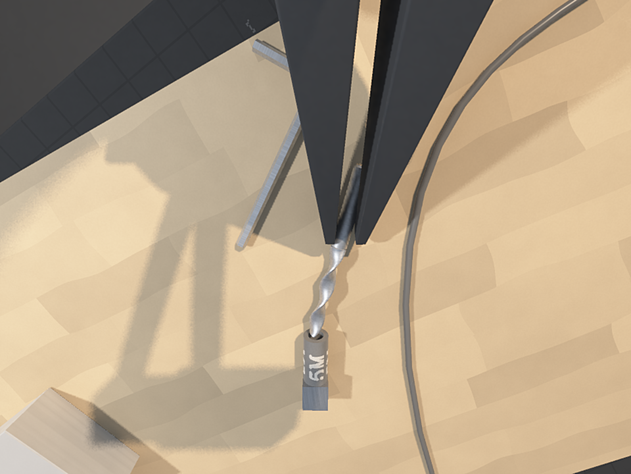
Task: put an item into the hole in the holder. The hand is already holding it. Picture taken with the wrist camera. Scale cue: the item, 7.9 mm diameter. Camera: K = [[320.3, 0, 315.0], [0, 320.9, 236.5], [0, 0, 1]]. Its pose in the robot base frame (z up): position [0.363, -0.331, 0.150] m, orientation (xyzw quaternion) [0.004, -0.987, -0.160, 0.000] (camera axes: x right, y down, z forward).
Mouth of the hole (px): [315, 335]
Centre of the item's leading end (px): [313, 332]
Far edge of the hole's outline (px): [315, 330]
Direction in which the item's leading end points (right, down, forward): [-0.26, 0.93, 0.28]
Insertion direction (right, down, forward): [-0.01, 0.95, 0.32]
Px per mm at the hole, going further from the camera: 1.2
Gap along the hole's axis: 2 mm
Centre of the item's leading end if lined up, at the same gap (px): [315, 332]
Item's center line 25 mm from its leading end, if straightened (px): [313, 289]
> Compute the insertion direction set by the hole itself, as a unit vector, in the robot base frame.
[0.00, 1.00, 0.00]
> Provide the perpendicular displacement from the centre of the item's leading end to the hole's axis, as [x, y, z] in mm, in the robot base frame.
[-1.5, 0.0, -0.2]
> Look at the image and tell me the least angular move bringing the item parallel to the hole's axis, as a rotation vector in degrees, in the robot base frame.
[-2, 0, 14]
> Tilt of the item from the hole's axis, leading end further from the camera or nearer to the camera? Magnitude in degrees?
2° nearer
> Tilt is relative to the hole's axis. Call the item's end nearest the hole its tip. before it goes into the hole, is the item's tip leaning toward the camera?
yes
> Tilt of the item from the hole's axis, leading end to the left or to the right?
Left
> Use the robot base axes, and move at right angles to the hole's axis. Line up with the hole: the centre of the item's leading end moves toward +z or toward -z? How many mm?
0 mm
